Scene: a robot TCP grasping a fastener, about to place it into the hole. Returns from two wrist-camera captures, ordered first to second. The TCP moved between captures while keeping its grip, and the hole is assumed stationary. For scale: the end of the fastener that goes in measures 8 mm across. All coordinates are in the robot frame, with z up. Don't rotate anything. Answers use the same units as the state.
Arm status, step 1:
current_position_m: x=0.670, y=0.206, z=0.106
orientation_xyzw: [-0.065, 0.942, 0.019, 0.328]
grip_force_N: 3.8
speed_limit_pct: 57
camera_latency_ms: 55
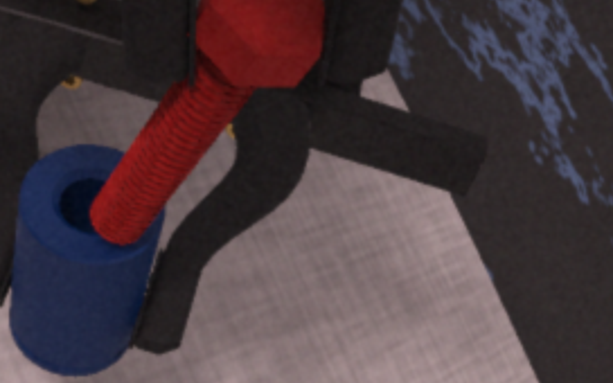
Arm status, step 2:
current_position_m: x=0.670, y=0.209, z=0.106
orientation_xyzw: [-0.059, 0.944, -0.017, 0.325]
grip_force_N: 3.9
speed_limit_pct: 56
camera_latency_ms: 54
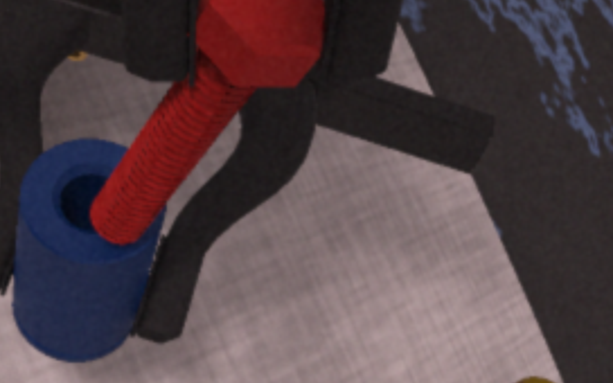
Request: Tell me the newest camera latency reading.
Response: 54 ms
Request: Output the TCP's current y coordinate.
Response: 0.209
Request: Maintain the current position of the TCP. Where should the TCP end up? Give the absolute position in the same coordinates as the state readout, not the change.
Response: x=0.670, y=0.209, z=0.106
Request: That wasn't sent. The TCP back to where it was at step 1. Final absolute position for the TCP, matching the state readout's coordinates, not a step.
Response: x=0.670, y=0.206, z=0.106
